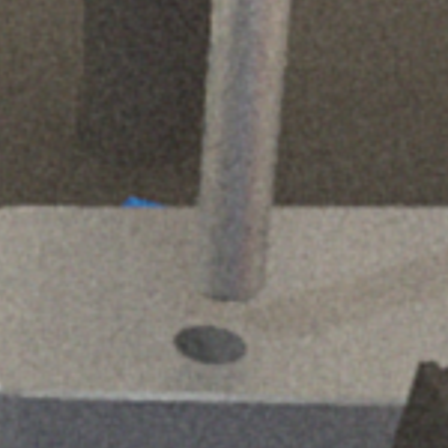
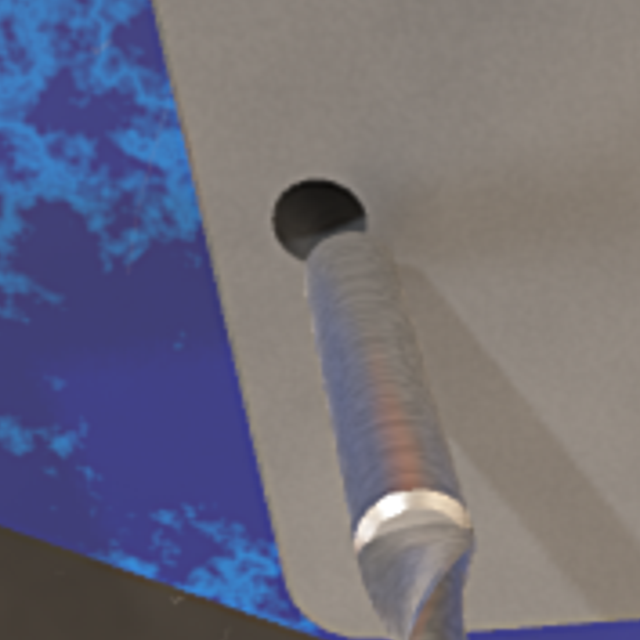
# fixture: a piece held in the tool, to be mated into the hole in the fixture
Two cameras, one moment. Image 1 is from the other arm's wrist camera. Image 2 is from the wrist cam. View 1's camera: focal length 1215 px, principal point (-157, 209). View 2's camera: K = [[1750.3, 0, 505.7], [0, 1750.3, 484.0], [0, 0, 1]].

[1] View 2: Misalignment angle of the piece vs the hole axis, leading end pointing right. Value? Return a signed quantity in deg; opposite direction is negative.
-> -11
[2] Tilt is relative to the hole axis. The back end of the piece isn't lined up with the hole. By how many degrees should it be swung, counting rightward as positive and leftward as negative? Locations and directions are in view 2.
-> -11°
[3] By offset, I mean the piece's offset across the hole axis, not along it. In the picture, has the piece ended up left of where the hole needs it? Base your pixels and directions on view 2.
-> No
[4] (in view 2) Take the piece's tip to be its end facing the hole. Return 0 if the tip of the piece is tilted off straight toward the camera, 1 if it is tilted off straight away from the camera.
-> 1
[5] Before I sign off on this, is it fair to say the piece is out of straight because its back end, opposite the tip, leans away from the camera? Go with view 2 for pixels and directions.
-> No
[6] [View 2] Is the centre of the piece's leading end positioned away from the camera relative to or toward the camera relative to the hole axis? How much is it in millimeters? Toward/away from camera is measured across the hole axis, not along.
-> away, 1.1 mm
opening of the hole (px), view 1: (209, 344)
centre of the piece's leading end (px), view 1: (227, 292)
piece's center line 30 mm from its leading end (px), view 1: (245, 76)
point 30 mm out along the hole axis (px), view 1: (230, 145)
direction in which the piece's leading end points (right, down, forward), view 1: [0.01, 0.96, 0.28]
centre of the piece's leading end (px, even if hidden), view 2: (349, 270)
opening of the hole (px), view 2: (319, 222)
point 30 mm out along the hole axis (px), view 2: (284, 377)
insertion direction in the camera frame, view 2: [0.02, -0.57, 0.82]
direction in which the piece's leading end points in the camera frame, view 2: [-0.18, -0.56, 0.81]
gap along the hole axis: 6.3 mm
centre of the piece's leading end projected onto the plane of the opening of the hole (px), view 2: (355, 240)
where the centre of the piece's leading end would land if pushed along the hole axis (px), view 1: (223, 331)
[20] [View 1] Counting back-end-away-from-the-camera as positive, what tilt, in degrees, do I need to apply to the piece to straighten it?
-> -11 degrees
